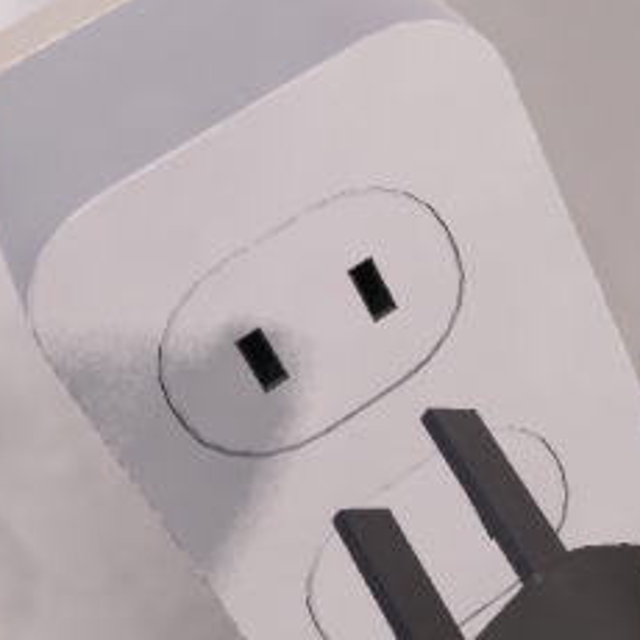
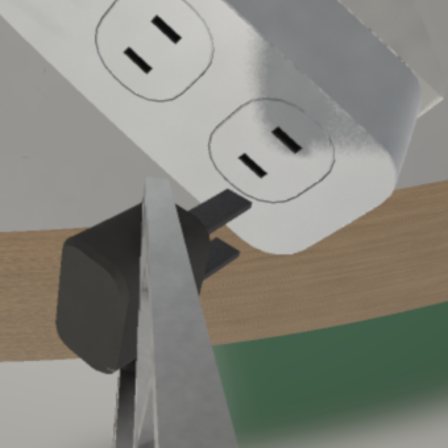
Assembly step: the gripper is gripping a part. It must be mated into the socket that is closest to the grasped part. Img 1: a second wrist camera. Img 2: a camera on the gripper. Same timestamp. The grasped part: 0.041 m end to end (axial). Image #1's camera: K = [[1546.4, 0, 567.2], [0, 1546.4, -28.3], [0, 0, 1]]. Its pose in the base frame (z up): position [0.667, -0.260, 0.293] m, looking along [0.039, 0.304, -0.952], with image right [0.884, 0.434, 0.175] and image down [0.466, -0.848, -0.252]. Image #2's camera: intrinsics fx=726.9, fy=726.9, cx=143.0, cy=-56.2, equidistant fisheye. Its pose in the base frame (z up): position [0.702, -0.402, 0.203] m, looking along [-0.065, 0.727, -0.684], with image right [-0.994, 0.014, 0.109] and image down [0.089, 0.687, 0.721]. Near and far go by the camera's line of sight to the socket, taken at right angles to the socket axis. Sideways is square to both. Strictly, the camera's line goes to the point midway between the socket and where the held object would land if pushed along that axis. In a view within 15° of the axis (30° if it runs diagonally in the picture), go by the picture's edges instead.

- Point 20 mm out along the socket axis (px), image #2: [235, 210]
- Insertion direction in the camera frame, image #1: [-0.48, -0.34, 0.81]
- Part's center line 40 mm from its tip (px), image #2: [89, 308]
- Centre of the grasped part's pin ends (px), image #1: [401, 461]
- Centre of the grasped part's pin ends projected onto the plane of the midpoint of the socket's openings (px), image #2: [273, 154]
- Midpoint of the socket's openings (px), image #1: [318, 324]
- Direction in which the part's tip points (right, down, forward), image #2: [0.69, -0.11, 0.72]
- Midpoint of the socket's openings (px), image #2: [269, 153]
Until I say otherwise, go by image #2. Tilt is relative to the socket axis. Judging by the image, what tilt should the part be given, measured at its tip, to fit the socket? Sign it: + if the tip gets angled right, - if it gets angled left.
-19°
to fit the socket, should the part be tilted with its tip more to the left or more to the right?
left
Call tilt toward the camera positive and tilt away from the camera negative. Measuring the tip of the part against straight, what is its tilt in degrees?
-7°
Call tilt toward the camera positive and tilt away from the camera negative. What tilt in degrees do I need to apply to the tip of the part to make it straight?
+7°
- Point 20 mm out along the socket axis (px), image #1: [396, 442]
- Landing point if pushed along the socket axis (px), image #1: [309, 321]
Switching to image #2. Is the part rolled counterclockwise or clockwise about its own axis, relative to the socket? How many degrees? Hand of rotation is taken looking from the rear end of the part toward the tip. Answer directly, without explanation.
Counterclockwise, 34°
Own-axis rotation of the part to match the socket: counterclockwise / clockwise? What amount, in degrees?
Clockwise, 34°
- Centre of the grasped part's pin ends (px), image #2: [234, 222]
